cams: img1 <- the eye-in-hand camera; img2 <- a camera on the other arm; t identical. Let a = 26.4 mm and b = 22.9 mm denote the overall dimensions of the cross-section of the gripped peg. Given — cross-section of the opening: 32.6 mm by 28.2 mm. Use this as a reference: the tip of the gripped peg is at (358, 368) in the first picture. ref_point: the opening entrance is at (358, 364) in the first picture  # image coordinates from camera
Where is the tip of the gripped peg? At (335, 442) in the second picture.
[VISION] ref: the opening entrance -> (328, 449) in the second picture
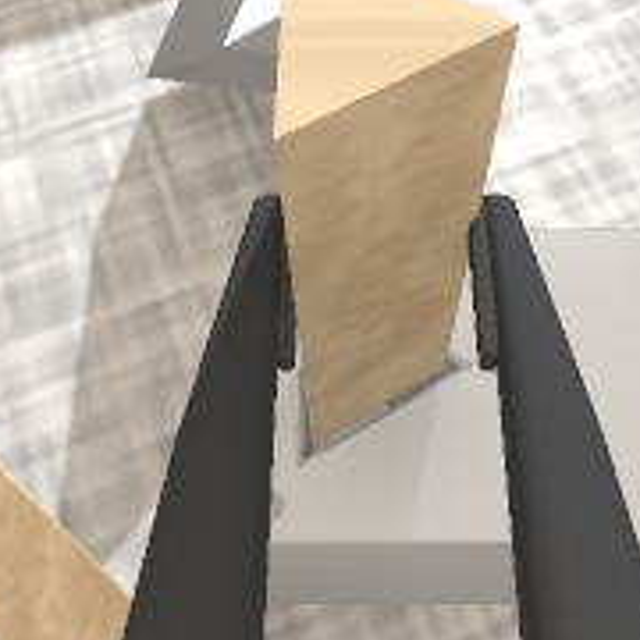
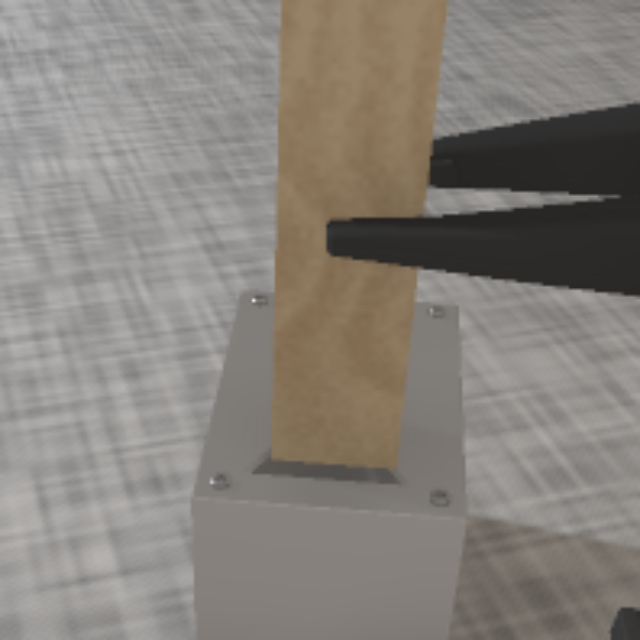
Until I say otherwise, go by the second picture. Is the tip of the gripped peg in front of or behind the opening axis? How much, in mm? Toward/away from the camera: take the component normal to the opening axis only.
0.1 mm in front
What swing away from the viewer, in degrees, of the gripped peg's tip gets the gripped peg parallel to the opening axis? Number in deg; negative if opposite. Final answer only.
0.0
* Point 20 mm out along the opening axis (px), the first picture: (358, 320)
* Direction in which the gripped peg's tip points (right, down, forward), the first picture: [0.00, 0.57, 0.82]
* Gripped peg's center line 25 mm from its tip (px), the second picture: (342, 343)
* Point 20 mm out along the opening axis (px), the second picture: (333, 371)
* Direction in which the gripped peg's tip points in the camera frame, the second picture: [-0.01, 0.77, 0.64]
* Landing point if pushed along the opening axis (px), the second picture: (335, 449)
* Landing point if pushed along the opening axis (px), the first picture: (358, 372)
